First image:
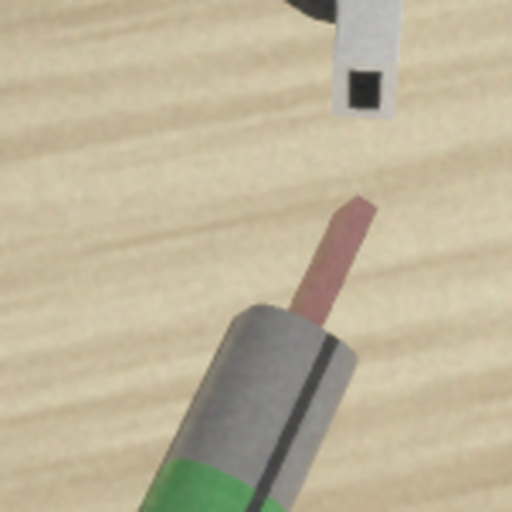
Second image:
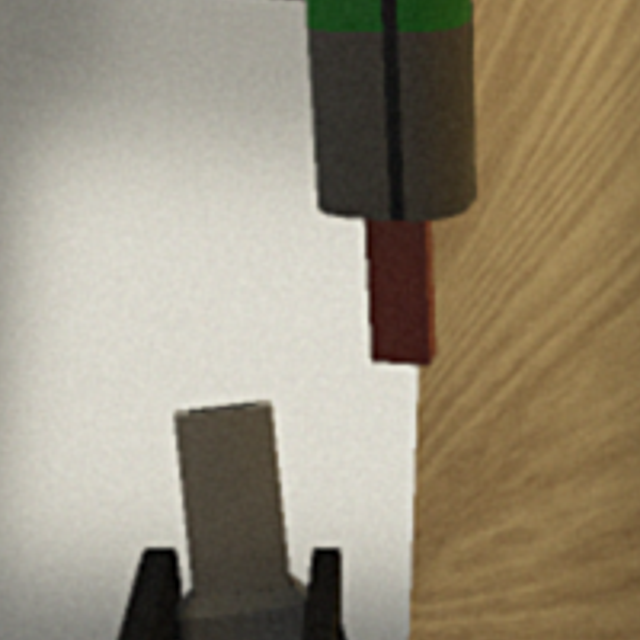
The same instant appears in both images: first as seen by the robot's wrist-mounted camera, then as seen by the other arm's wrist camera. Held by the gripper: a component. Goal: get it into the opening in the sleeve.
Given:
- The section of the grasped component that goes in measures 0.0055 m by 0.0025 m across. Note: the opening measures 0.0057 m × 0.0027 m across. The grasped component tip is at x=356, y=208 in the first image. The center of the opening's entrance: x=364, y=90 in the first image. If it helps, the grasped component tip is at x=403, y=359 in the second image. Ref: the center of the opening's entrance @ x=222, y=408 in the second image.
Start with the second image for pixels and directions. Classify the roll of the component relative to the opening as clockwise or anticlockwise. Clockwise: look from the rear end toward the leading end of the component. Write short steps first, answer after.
Across its leading end, its midline runs from x=374, y=357 to x=433, y=361
Matched to the opening, that would run from x=373, y=362 to x=433, y=356
So it's rolled about 24° clockwise
Answer: Clockwise
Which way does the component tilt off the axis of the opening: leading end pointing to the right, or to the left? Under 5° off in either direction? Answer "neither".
neither
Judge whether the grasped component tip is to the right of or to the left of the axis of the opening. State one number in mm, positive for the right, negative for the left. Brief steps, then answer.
Leading end at x=403, y=359, opening at x=222, y=408
Gap along the axis ≈ 2.4 mm
Pushed straight in, it lands at x=406, y=386
Its miss has a component of 184.9 px to the right
Scale that way ≈ 11.25 px/mm
Offset = 184.9 / 11.25 = 16.4 mm
Answer: 16.4
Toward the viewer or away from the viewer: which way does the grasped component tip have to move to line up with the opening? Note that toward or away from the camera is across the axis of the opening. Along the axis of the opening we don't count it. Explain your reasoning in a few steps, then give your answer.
The second image: leading end at x=403, y=359, opening at x=222, y=408
The first image: leading end at x=356, y=208, opening at x=364, y=90
Let g be the gap along the axis, d the offset away from the second image's camera, and s the offset to the right in the second image
s ≈ 16.4 mm
In the second image it looks 2.4 mm out along the axis: 0.99 g + 0.11 d - 0.01 s = 2.4
In the first image it looks 0.2 mm across the axis (right is positive): 1.0 d - 0.05 s = 0.2
Solving: g = 2.5 mm, d = 1.0 mm
Answer: Toward
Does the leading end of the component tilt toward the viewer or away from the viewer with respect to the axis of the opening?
Away
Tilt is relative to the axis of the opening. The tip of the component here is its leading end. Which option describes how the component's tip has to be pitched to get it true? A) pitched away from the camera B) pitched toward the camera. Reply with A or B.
B
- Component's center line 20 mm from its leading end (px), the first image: x=270, y=390
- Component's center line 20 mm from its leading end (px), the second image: x=395, y=143
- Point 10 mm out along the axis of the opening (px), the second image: x=210, y=295
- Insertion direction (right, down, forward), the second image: [0.10, 0.99, 0.03]
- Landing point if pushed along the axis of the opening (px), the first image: x=358, y=186
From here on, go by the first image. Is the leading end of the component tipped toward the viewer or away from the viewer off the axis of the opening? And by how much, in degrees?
Toward, 1°
